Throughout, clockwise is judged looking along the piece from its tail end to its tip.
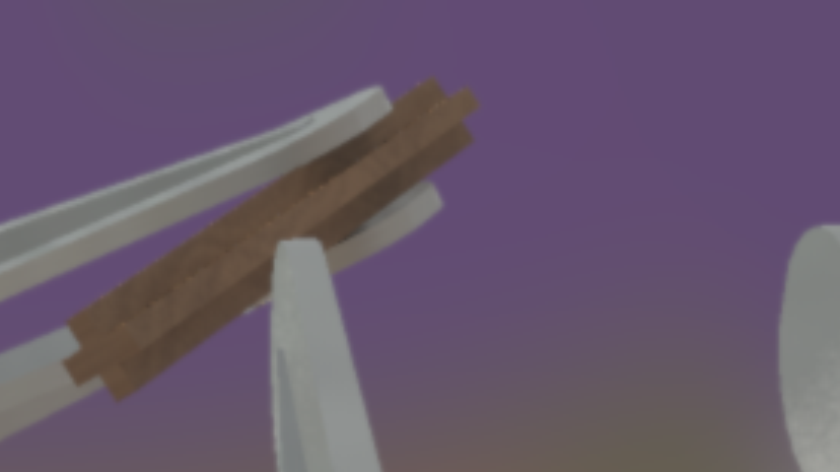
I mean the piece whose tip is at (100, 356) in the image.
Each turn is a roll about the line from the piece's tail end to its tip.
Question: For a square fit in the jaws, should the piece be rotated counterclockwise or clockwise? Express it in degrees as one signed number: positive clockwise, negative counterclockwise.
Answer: -6
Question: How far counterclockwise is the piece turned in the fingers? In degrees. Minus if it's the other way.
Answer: -6
